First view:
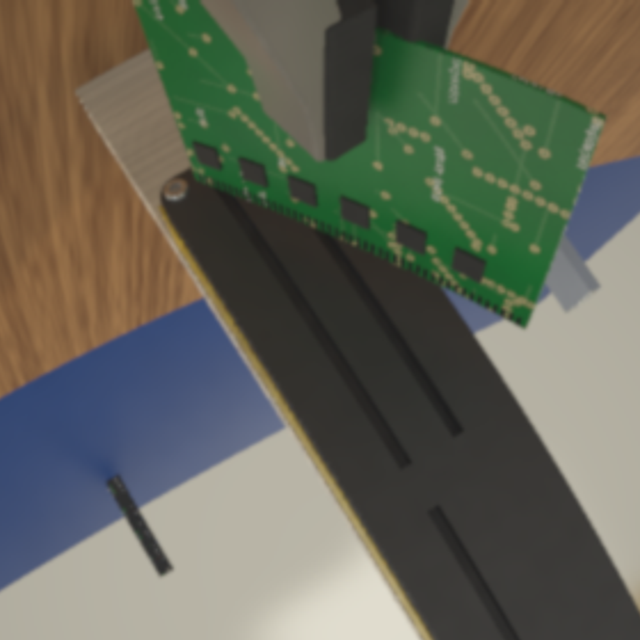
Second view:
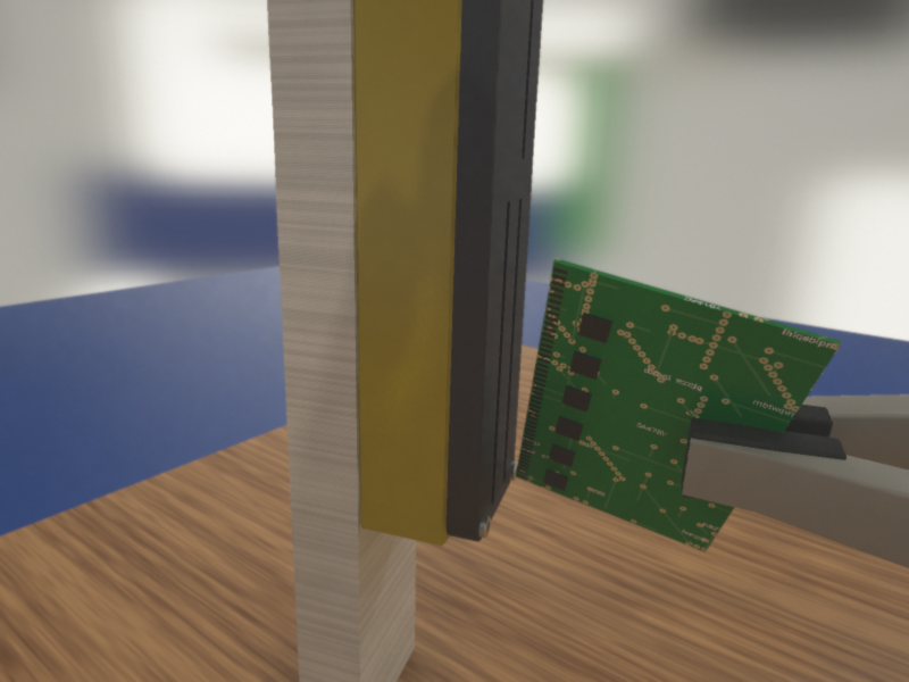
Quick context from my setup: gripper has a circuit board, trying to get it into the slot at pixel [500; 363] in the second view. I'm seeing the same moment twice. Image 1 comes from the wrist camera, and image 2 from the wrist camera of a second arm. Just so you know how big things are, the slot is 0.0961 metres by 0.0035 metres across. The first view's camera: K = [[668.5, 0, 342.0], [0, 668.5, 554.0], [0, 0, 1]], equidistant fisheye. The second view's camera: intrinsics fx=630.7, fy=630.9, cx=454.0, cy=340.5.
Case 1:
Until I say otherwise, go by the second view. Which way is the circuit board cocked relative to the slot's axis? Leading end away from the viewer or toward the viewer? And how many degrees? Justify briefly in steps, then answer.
If it were straight, the circuit board would be seen about 80° from end-on
It's seen about 82° from end-on
Its tail end leans 82 - 80 = 2° away from the viewer, so its leading end points toward the viewer
=> 2° toward

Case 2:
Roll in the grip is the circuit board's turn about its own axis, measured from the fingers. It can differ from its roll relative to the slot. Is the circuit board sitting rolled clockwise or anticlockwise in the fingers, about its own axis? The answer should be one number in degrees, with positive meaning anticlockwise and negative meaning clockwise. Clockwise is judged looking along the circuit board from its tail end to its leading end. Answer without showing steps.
19

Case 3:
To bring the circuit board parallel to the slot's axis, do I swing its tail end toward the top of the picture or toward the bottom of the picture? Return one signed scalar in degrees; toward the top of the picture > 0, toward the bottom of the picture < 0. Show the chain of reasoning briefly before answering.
Leading end at (531, 386)
30 mm back along its center line: (631, 421)
If it were straight, that would be at (635, 401)
The difference has a component of 20.8 px toward the bottom of the picture
At about 3.52 px/mm, that's 20.8 / 3.52 = 5.9 mm
Its tail end leans asin(5.9 / 30) = 11° that way, so its leading end points toward the top of the picture
=> 11

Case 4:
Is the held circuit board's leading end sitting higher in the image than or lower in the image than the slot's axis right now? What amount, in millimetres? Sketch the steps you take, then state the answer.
Leading end at (531, 386), slot at (500, 363)
Gap along the axis ≈ 10.5 mm
Pushed straight in, it lands at (497, 381)
Its miss has a component of 18.1 px toward the bottom of the picture
Scale that way ≈ 3.3 px/mm
Offset = 18.1 / 3.3 = 5.5 mm
=> 5.5 mm lower

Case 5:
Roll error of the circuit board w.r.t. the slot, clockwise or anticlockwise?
Anticlockwise

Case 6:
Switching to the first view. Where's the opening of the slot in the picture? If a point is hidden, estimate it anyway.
(354, 277)

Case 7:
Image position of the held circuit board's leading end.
(350, 240)

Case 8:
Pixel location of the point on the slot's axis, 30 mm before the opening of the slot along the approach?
(358, 222)

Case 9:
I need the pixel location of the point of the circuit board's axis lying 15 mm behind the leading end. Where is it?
(347, 200)

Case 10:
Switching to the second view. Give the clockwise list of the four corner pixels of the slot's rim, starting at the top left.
(507, 204), (510, 204), (494, 499), (491, 504)

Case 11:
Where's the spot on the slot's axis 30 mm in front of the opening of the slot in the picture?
(600, 376)

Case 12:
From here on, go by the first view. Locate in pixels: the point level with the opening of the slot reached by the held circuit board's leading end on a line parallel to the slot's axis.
(349, 258)
